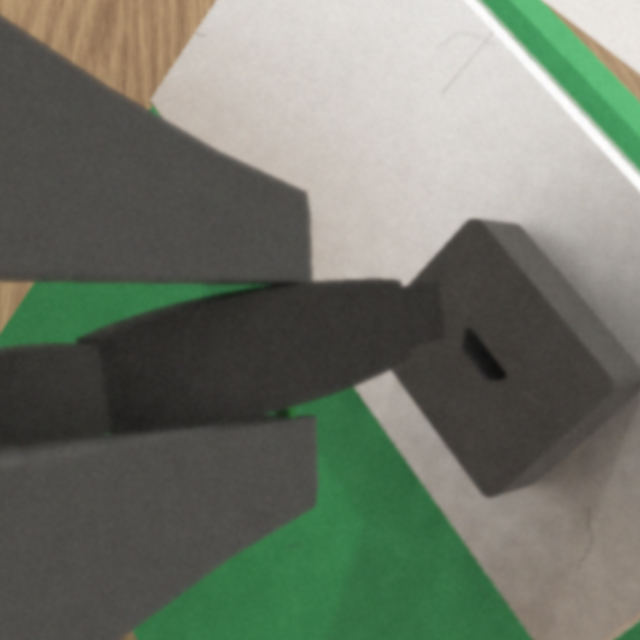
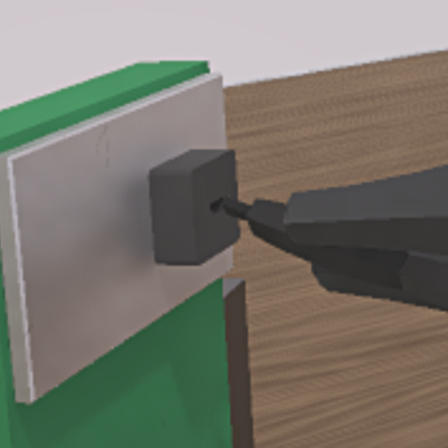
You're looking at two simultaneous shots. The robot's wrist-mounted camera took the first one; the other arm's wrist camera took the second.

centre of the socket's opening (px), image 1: x=481, y=357
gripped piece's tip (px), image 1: x=436, y=308
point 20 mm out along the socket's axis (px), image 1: x=325, y=371
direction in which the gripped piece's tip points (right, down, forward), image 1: [0.78, -0.18, 0.60]
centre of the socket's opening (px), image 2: x=216, y=206
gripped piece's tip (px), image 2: x=225, y=205
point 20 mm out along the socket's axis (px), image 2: x=345, y=208
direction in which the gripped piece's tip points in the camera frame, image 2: [-0.86, -0.36, 0.35]
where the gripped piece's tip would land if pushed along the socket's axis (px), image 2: x=205, y=205
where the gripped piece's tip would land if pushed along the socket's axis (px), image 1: x=458, y=308
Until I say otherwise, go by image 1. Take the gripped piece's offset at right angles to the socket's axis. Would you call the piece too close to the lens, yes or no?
No
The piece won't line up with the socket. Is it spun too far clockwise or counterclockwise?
It's spun 41° too far clockwise.
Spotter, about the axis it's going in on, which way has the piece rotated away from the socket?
Clockwise
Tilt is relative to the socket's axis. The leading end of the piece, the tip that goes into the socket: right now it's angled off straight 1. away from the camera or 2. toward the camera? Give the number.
2
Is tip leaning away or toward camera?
toward
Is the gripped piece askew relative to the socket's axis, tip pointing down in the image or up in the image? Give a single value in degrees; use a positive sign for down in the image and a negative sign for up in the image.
-8
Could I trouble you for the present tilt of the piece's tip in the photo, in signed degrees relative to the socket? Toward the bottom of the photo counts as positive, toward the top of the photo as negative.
-8°
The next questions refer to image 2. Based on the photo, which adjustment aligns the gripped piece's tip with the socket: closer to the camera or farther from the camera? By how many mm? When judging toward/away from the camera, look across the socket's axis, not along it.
farther, 4.4 mm
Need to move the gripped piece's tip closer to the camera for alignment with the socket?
no
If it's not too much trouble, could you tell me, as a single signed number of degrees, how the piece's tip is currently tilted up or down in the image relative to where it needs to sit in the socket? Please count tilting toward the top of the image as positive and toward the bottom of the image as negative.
+18°
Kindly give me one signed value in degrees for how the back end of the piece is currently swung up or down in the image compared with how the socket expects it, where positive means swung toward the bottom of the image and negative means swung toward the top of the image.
+18°
